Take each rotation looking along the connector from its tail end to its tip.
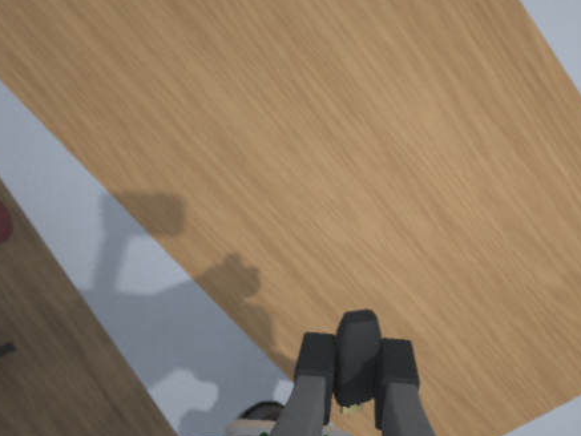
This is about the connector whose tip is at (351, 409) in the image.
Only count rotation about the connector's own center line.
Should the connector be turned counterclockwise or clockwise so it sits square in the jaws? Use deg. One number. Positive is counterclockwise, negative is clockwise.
-21
